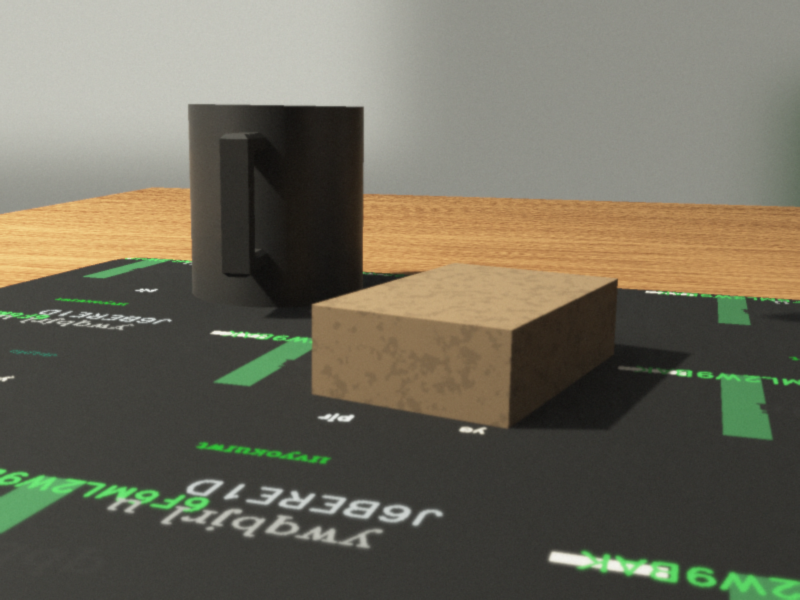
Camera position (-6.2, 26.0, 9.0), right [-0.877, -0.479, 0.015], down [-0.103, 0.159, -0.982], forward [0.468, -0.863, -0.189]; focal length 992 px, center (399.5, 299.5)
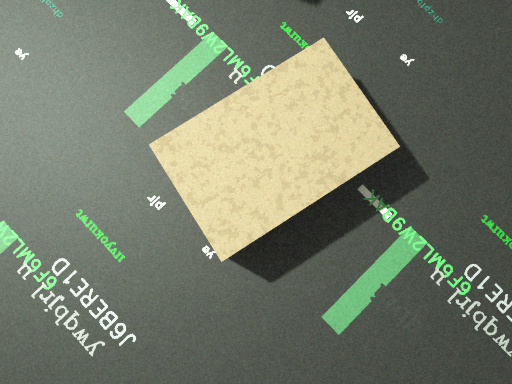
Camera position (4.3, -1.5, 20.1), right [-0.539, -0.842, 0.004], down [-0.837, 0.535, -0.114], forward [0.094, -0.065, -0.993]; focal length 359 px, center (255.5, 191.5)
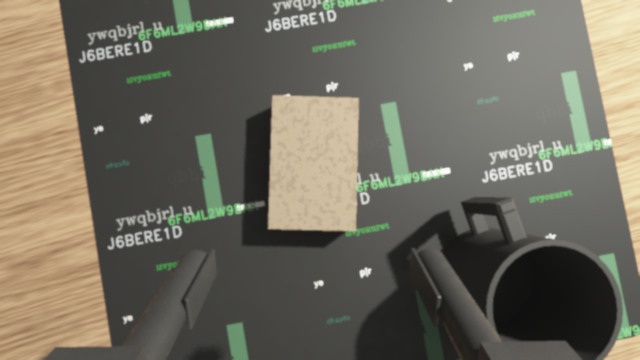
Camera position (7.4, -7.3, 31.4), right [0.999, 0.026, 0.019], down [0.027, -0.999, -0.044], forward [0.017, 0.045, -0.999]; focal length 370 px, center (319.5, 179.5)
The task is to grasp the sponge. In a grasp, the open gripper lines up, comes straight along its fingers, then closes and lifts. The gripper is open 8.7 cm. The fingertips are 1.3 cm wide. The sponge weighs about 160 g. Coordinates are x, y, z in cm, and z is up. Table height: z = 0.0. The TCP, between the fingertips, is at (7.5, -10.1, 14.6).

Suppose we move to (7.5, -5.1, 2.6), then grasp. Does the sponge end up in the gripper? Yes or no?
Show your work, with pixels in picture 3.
Open fingertips: (259, 169) and (370, 169)
Their height above the table: 2.6 cm
Way in: clear.
The fingers overlap it by 0.5 cm from their tips.
Width at the pads: 6.7 cm
Once gripped, the pads press on it head-on.
Weight: about 160 g
Center of mass: (313, 164)
The pads can hold that.
Answer: Yes

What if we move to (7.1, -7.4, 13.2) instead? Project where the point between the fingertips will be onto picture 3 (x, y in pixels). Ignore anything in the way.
(306, 198)

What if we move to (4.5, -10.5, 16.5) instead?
(238, 277)
